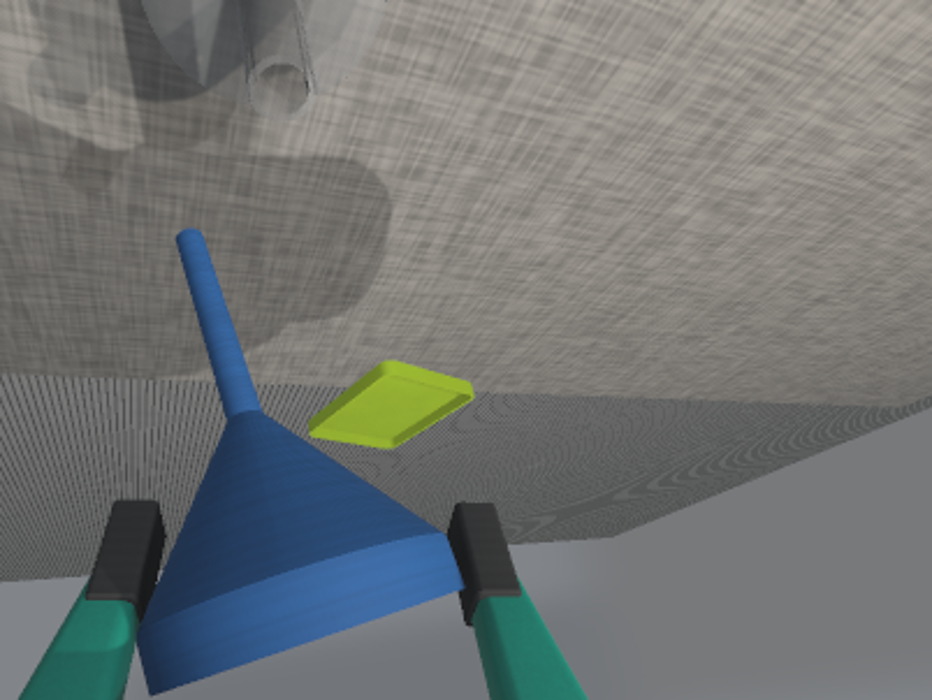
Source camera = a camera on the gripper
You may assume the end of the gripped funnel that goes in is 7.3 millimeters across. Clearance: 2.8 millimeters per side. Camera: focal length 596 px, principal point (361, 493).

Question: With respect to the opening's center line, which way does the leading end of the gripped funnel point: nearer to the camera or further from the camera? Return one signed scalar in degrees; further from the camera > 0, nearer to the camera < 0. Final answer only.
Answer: -5
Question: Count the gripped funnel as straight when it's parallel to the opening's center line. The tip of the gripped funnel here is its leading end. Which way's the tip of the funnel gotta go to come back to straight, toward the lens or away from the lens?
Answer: Away
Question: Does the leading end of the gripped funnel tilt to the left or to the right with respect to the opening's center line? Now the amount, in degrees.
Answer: left, 10°
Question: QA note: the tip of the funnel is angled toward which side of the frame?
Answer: Left
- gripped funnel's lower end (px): (189, 238)
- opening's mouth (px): (282, 90)
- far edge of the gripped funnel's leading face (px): (191, 247)
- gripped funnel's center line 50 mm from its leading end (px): (255, 452)
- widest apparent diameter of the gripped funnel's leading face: 28 px
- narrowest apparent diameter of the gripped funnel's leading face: 18 px
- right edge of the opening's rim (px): (309, 89)
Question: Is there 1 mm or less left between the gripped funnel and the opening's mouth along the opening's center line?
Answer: no
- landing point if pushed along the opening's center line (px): (178, 94)
